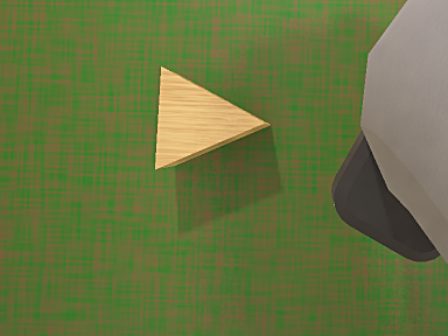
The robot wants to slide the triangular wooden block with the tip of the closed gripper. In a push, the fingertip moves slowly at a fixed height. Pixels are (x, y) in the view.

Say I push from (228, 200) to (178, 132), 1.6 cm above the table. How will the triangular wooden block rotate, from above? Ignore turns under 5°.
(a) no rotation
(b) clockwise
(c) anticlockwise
b
